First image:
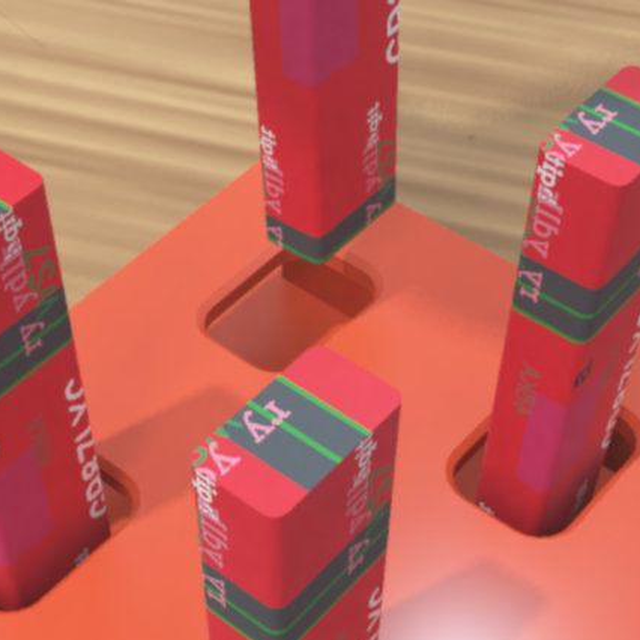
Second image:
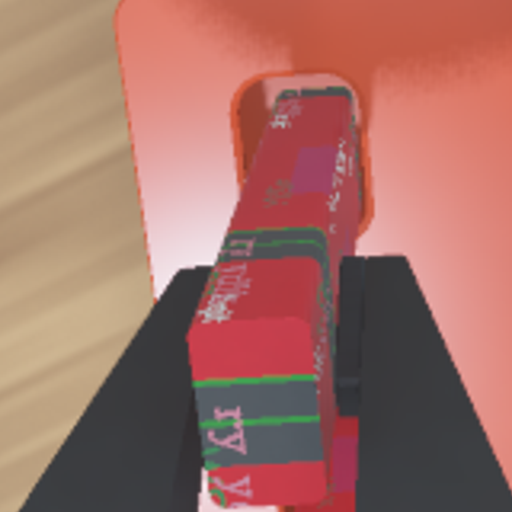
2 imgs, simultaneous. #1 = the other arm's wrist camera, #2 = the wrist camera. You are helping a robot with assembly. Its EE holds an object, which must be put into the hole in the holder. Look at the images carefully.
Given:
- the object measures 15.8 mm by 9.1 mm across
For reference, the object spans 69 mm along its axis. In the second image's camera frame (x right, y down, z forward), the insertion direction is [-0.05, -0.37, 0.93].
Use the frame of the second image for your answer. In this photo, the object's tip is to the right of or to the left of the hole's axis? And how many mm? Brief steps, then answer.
Tip at (319, 152), hole at (303, 161)
Gap along the axis ≈ 12.2 mm
Pushed straight in, it lands at (320, 124)
Its miss has a component of 15.3 px to the right
Scale that way ≈ 7.8 px/mm
Offset = 15.3 / 7.8 = 2.0 mm
Final answer: right, 2.0 mm
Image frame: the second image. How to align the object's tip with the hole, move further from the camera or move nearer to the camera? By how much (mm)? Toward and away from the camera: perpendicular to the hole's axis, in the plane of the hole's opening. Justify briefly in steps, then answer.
The second image: tip at (319, 152), hole at (303, 161)
The first image: tip at (331, 218), hole at (290, 300)
Let g be the gap along the axis, d the offset away from the second image's camera, and s the offset to the right in the second image
s ≈ 2.0 mm
In the second image it looks -1.3 mm out along the axis: 0.29 g + 0.96 d - 0.02 s = -1.3
In the first image it looks 10.0 mm out along the axis: 0.71 g - 0.47 d - 0.53 s = 10.0
Solving: g = 12.3 mm, d = -5.0 mm
Final answer: further, 5.0 mm
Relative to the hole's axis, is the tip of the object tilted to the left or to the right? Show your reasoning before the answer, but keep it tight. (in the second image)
Tip at (319, 152)
50 mm back along its center line: (281, 317)
If it were straight, that would be at (312, 316)
The difference has a component of 31.6 px to the left
At about 11.45 px/mm, that's 31.6 / 11.45 = 2.8 mm
Its back end leans asin(2.8 / 50) = 3° that way, so its tip points to the right
Final answer: right
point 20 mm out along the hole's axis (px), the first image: (290, 178)
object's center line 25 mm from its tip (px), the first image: (326, 36)
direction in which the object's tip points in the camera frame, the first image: [0.06, 0.60, 0.79]
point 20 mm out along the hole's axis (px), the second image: (299, 212)
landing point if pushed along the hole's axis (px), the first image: (329, 290)
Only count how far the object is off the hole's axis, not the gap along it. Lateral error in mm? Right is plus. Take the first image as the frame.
5.1 mm
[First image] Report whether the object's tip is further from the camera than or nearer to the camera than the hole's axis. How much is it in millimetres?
further, 2.0 mm
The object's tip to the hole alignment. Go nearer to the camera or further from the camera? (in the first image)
nearer
